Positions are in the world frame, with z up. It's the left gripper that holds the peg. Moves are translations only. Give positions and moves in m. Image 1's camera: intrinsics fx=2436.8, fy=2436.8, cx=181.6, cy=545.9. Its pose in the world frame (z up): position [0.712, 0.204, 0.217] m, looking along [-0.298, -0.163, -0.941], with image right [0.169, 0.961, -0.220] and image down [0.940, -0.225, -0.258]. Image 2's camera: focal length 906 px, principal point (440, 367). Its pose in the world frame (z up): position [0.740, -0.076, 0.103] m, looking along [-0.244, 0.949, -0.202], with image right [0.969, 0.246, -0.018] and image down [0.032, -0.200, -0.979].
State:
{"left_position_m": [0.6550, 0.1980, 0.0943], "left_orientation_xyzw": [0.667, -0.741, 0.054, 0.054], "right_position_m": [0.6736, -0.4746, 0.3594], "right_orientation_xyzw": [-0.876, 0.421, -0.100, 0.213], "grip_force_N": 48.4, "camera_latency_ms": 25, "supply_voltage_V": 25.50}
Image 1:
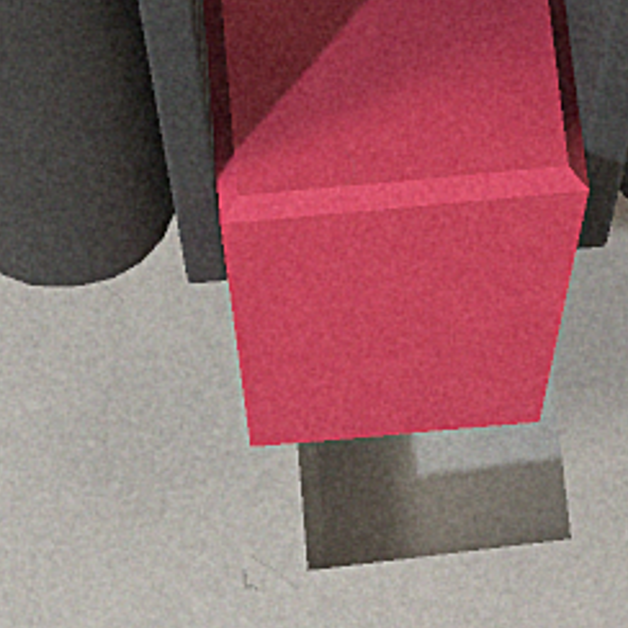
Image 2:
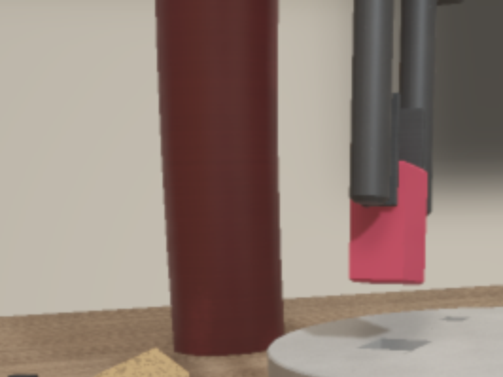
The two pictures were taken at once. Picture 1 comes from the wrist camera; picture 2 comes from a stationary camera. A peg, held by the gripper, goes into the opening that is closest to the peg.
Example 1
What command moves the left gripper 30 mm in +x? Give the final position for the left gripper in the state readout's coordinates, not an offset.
[0.6850, 0.1980, 0.0943]
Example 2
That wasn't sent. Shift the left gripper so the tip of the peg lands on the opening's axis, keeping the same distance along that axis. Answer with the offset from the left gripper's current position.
[0.0022, 0.0000, 0.0000]
